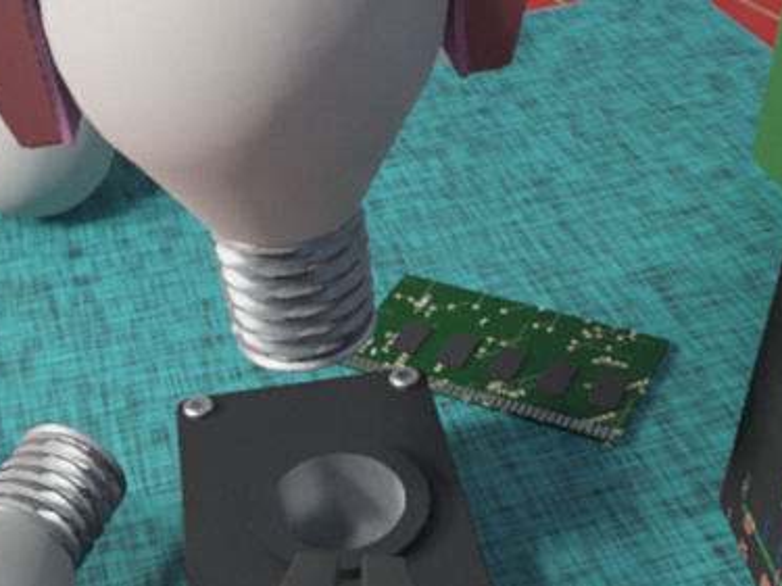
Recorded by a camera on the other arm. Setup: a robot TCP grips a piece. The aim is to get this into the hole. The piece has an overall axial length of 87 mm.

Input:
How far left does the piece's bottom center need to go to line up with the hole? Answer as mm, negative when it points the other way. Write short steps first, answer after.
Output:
Bottom at (307, 330), hole at (338, 500)
Gap along the axis ≈ 42.8 mm
Pushed straight in, it lands at (323, 496)
Its miss has a component of 14.2 px left
Scale that way ≈ 4.89 px/mm
Offset = 14.2 / 4.89 = 2.9 mm
So: -2.9
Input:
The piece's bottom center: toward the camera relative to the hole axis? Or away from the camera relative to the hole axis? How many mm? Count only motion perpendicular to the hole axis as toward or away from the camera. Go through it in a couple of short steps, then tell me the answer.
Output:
Bottom at (307, 330), hole at (338, 500)
Gap along the axis ≈ 42.8 mm
Pushed straight in, it lands at (323, 496)
Its miss has a component of 4.8 px away from the camera
Scale that way ≈ 3.54 px/mm
Offset = 4.8 / 3.54 = 1.4 mm
So: away, 1.4 mm
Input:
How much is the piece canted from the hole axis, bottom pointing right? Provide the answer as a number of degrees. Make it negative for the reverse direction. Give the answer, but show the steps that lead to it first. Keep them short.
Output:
Bottom at (307, 330)
50 mm back along its center line: (257, 55)
If it were straight, that would be at (279, 55)
The difference has a component of 21.9 px left
At about 6.88 px/mm, that's 21.9 / 6.88 = 3.2 mm
Its tail end leans asin(3.2 / 50) = 4° that way, so its bottom points right
So: 4
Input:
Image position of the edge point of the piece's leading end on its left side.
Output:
(241, 339)
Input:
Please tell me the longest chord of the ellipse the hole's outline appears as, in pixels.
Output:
133 px
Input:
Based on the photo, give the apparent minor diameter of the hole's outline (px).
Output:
96 px
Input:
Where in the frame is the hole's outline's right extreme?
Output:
(404, 493)
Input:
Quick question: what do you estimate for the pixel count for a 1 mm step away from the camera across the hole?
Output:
3.6
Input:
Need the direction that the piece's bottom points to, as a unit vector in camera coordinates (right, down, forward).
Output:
[0.13, 0.69, 0.71]
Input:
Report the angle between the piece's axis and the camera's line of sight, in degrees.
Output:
53 degrees
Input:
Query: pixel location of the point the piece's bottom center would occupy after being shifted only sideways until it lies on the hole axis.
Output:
(323, 333)
